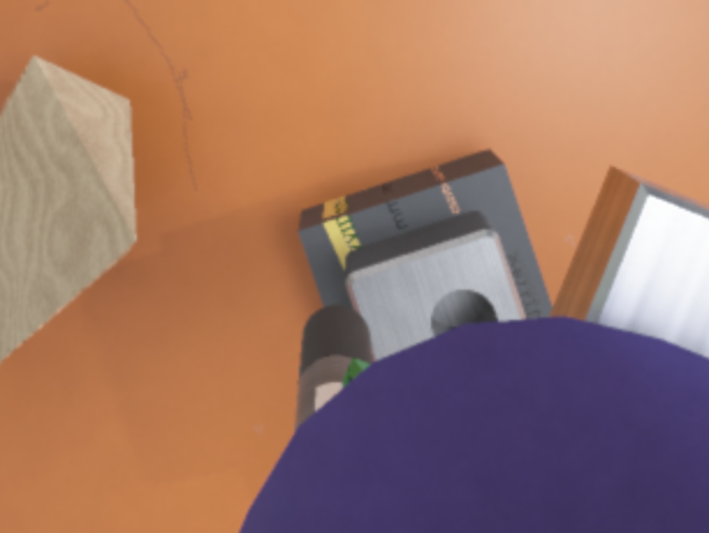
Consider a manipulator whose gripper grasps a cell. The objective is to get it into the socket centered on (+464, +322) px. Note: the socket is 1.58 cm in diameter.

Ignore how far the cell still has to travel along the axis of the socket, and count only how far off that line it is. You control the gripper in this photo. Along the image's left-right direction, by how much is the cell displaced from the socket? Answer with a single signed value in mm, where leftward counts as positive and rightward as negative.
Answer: +28 mm
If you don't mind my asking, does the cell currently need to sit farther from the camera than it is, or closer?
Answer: farther
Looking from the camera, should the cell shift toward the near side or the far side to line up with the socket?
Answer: Far side
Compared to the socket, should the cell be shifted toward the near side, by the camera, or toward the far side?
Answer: Toward the far side, 12 mm.
